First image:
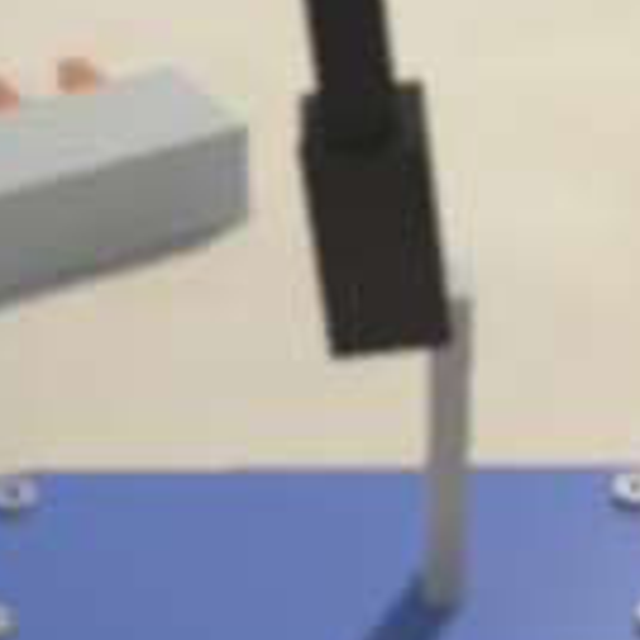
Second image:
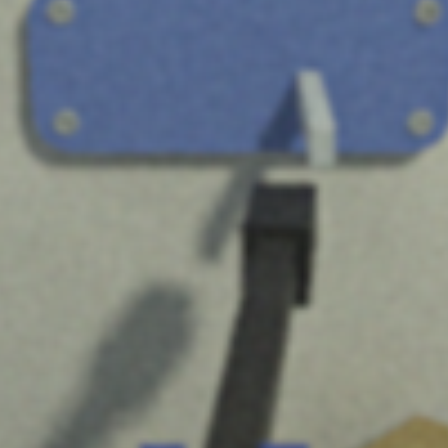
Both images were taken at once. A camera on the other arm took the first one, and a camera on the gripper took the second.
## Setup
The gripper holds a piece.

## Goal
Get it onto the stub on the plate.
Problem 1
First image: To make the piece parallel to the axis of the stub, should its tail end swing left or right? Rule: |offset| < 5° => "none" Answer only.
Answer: Right
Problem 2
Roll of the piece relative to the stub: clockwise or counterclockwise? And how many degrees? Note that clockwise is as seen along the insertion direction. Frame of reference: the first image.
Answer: 0°
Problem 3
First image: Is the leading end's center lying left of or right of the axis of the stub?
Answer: Left
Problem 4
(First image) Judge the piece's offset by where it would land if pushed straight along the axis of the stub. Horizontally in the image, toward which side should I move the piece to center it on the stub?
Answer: The right.
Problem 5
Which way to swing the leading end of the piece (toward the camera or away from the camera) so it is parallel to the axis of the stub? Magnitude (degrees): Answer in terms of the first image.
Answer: 0°
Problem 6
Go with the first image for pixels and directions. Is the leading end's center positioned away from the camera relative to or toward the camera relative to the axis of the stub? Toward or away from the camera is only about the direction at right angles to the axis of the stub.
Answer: Toward
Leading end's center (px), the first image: (390, 316)
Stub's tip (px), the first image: (451, 280)
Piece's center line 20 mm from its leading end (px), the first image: (356, 77)
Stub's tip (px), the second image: (322, 148)
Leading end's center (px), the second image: (285, 218)
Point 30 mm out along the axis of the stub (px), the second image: (342, 231)
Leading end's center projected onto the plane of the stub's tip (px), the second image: (284, 212)
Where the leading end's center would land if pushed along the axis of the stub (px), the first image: (389, 344)
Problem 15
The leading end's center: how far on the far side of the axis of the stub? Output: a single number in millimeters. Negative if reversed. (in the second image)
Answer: 8.5
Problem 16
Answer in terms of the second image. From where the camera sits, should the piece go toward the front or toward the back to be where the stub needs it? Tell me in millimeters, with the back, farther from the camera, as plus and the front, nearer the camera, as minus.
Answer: -8.5 mm
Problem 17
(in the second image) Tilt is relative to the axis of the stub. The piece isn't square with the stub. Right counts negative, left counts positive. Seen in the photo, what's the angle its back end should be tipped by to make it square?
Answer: -7°
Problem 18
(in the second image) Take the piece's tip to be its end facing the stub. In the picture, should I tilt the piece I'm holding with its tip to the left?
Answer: Yes
